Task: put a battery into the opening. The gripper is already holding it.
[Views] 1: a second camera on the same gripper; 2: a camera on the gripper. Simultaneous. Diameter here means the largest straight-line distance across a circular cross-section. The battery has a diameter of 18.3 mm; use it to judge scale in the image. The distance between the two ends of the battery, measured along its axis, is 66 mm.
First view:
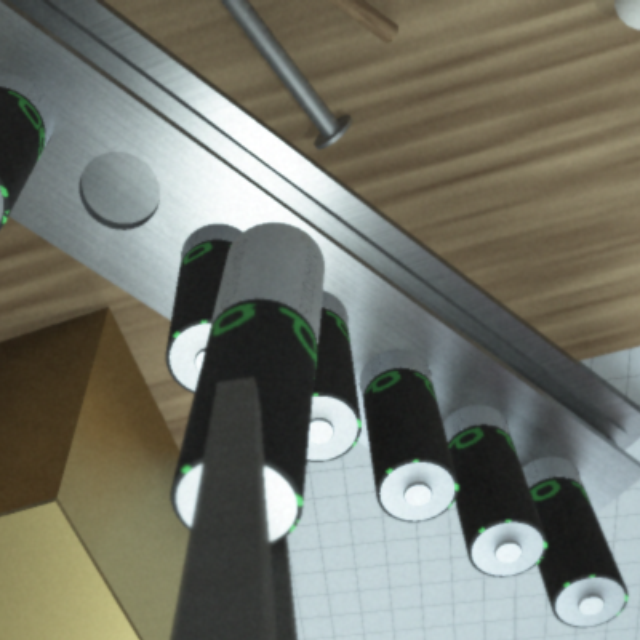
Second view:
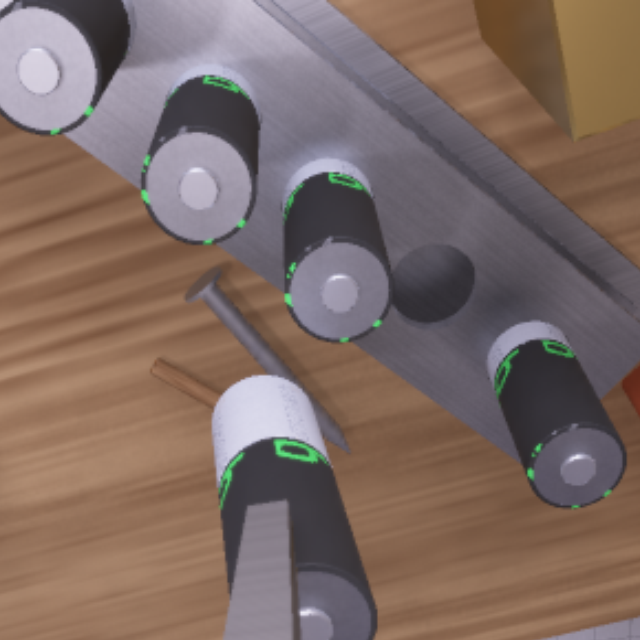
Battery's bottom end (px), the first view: (275, 265)
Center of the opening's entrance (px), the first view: (119, 191)
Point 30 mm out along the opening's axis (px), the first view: (102, 246)
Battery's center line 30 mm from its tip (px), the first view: (260, 357)
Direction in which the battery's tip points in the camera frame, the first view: [0.10, -0.65, 0.75]
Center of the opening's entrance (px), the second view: (433, 287)
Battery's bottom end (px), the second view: (263, 424)
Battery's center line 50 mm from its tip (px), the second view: (293, 567)
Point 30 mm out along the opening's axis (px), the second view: (452, 345)
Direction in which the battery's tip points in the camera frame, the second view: [-0.10, -0.53, 0.84]
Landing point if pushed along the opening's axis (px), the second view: (265, 313)
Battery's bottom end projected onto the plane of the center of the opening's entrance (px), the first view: (274, 168)
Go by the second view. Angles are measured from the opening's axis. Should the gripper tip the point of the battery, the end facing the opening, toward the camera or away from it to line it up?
Toward the camera
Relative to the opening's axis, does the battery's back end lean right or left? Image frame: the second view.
Right
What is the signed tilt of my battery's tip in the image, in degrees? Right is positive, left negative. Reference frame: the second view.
-6°
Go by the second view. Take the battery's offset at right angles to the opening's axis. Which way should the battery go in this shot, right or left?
It should go right.
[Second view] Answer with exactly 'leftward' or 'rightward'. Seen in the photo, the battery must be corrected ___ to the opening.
rightward
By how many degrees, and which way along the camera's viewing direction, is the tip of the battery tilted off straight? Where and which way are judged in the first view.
5° toward the camera
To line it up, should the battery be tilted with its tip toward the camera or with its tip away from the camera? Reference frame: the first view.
Tilt it 5° with its tip away from the camera.
